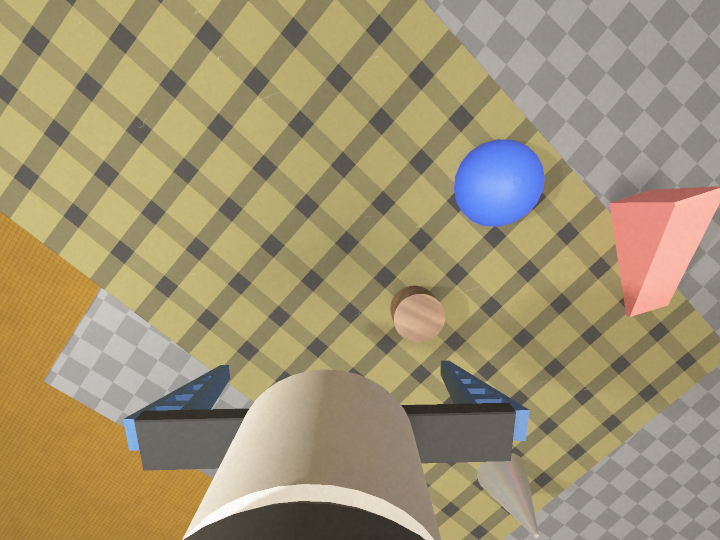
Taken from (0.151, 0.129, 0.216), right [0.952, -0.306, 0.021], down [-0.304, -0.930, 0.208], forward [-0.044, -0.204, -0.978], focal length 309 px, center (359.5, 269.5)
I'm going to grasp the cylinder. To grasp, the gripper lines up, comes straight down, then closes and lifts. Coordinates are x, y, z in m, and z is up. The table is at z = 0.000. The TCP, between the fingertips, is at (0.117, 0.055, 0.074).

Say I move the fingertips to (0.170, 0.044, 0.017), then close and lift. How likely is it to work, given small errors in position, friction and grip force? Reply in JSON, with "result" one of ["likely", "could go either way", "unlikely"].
{"result": "likely"}
